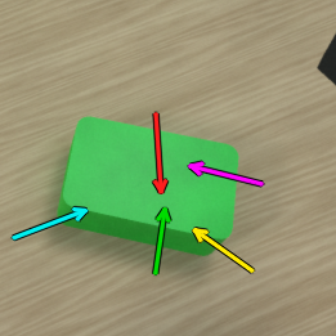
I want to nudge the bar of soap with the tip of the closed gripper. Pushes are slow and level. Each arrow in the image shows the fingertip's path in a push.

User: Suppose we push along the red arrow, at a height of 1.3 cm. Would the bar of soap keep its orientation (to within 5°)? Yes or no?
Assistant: No
